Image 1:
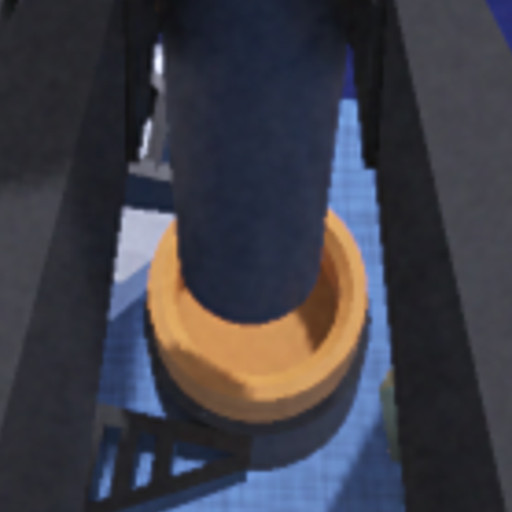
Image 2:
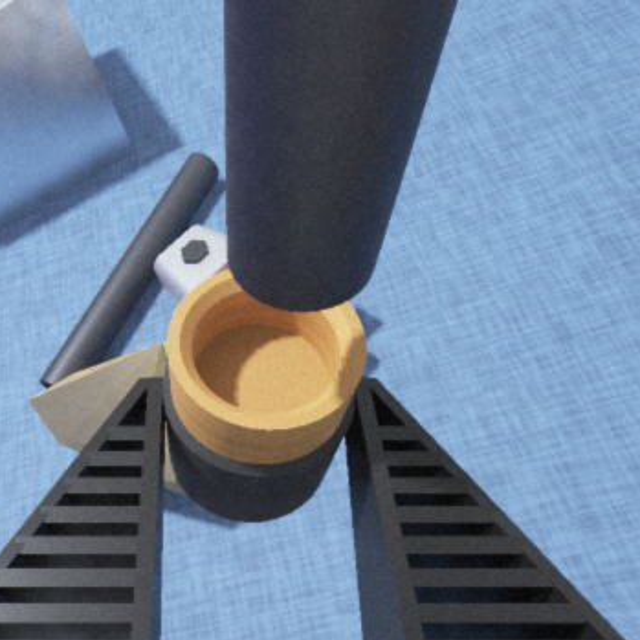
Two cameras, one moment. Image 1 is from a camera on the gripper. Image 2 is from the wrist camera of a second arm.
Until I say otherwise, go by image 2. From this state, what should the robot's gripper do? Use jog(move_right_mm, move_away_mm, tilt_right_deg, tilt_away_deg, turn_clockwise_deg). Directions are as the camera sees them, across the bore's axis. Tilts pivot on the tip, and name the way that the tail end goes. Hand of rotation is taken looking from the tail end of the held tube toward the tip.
jog(-2.3, 0.3, 3, 1, 0)
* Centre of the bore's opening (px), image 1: (257, 285)
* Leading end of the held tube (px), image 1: (249, 253)
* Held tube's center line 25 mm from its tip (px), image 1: (251, 169)
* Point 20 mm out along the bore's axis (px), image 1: (258, 235)
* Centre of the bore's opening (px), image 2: (266, 341)
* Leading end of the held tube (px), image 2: (300, 252)
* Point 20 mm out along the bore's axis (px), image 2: (283, 243)
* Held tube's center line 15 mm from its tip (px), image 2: (316, 142)
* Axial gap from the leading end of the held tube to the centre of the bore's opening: 19 mm
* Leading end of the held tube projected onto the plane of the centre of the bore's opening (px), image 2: (281, 345)
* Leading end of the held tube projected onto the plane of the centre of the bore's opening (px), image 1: (249, 300)
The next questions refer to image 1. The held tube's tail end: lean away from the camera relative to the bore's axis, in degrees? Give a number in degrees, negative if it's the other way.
3
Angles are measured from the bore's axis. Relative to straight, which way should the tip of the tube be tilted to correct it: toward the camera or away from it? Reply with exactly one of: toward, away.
away
